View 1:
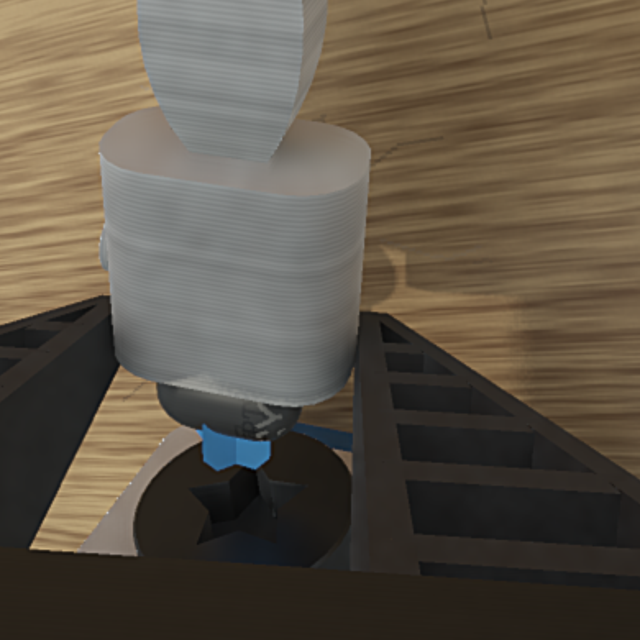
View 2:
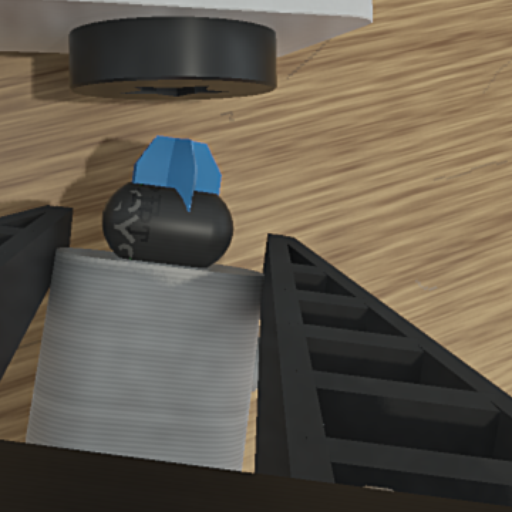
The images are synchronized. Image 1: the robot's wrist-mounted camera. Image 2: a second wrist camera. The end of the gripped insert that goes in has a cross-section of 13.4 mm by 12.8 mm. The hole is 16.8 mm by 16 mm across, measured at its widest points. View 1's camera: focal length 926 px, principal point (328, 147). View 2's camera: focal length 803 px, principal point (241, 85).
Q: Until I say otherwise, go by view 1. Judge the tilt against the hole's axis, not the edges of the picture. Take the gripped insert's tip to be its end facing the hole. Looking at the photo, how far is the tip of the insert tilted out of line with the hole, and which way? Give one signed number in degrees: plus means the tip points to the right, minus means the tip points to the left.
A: -7°
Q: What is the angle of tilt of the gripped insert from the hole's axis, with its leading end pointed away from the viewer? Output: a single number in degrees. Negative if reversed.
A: 5
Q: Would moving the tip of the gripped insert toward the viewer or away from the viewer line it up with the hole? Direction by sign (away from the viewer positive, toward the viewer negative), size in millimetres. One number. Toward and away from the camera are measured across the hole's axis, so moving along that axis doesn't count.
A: -2.2
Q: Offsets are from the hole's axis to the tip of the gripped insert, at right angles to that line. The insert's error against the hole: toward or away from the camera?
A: Away
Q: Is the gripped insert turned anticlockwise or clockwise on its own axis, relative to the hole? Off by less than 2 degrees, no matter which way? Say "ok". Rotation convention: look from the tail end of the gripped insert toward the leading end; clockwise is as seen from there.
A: anticlockwise
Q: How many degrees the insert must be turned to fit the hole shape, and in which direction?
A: 9° clockwise
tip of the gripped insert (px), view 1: (236, 450)
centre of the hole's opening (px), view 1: (244, 502)
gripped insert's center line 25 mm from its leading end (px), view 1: (236, 297)
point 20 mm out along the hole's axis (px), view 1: (223, 381)
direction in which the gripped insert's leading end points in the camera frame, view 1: [-0.04, 0.89, 0.46]
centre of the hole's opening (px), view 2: (174, 91)
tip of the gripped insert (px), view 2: (178, 139)
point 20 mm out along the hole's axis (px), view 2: (175, 230)
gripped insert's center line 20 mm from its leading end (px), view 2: (159, 277)
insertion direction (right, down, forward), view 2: [-0.02, -0.99, 0.11]
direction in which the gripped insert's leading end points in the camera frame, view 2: [0.13, -0.98, 0.16]
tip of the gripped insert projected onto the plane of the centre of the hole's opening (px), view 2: (178, 92)
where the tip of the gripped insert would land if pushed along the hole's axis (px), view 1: (243, 490)
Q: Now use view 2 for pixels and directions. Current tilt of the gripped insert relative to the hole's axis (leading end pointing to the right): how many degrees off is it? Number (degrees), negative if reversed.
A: 8
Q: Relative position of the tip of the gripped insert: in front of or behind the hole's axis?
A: behind
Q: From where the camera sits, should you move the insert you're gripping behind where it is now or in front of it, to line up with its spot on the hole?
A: In front
